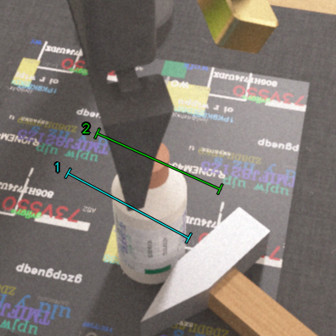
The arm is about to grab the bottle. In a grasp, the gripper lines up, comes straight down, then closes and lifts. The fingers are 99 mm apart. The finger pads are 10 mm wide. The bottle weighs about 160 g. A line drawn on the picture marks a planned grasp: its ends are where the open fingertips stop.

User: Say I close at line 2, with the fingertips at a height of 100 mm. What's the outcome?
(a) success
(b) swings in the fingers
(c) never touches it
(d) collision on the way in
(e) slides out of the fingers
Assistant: e
